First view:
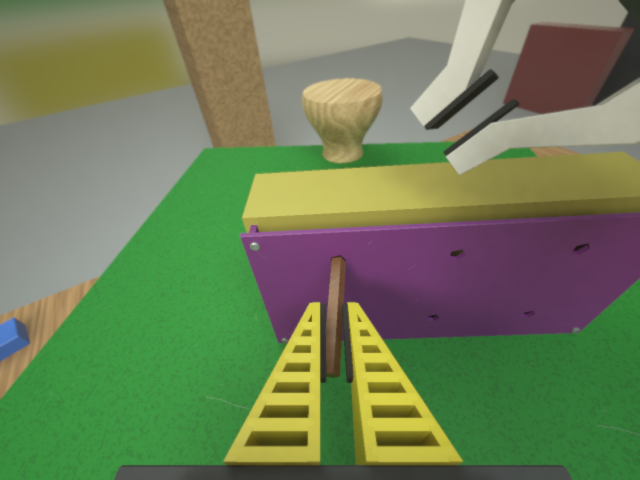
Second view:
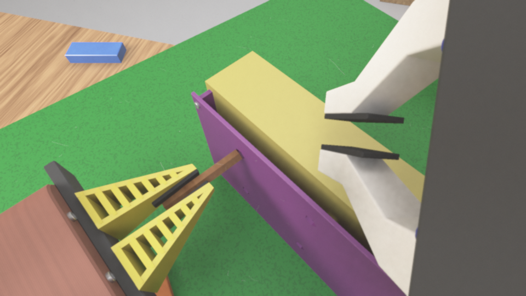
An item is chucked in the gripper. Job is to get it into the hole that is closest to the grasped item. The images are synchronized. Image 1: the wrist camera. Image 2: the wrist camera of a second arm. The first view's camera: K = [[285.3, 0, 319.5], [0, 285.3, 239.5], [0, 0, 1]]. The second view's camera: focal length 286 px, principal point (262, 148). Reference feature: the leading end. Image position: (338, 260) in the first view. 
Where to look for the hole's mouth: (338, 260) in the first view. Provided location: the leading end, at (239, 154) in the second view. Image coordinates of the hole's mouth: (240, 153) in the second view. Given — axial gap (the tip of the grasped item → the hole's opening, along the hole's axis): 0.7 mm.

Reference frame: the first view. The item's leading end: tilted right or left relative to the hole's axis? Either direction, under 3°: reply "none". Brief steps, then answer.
Leading end at (338, 260)
30 mm back along its center line: (333, 322)
If it were straight, that would be at (341, 318)
The difference has a component of 8.5 px left
At about 2.56 px/mm, that's 8.5 / 2.56 = 3.3 mm
Its tail end leans asin(3.3 / 30) = 6° that way, so its leading end points right
So: Right
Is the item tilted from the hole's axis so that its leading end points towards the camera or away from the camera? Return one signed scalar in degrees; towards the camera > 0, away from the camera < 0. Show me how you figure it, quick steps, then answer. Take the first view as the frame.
If it were straight, the item would be seen about 48° from end-on
It's seen about 55° from end-on
Its tail end leans 55 - 48 = 7° away from the camera, so its leading end points towards the camera
So: 7
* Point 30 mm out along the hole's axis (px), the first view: (341, 317)
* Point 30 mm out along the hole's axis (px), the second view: (198, 187)
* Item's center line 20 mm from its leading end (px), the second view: (210, 174)
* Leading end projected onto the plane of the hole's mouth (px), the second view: (239, 153)
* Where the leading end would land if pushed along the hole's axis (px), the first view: (338, 259)
